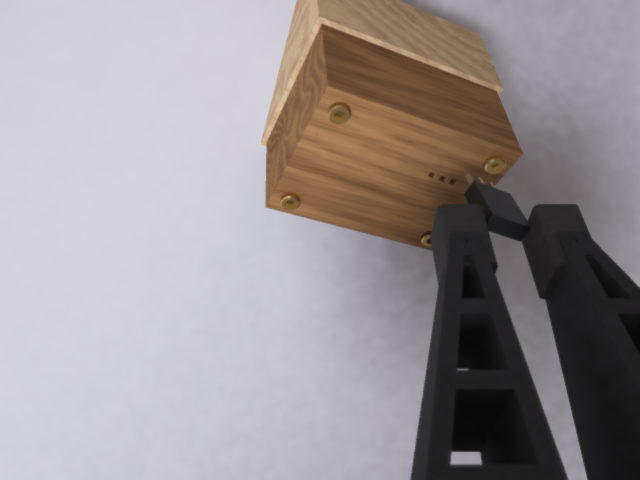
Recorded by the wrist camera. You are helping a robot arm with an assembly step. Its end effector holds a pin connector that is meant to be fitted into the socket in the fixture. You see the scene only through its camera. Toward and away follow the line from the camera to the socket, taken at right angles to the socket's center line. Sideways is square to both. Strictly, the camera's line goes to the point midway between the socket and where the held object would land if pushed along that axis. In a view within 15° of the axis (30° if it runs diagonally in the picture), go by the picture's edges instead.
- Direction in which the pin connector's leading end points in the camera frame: [-0.11, -0.64, 0.76]

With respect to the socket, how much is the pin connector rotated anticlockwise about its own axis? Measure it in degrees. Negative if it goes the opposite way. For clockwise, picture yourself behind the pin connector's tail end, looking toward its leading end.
-2.0

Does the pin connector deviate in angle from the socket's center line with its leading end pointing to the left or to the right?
Left

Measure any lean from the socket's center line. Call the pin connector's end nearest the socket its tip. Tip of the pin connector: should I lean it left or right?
Right.
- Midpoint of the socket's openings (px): (442, 178)
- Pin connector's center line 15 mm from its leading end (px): (498, 213)

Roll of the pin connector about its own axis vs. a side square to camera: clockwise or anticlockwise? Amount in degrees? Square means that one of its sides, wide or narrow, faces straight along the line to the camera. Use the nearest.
Anticlockwise, 31.9 degrees

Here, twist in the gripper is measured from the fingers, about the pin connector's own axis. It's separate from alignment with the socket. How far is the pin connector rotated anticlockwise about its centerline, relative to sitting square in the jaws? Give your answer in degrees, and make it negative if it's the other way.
-24.9

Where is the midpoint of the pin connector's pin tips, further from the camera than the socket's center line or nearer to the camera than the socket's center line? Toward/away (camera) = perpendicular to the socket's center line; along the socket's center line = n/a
Nearer

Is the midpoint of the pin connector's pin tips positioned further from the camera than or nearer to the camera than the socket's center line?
Nearer

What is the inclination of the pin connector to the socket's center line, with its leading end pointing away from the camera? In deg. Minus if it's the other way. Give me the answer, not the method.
7.8

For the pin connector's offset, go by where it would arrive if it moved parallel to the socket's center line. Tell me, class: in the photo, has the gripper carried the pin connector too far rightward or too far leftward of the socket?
It has carried it too far rightward.
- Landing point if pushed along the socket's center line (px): (473, 163)
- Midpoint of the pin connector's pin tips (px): (478, 179)
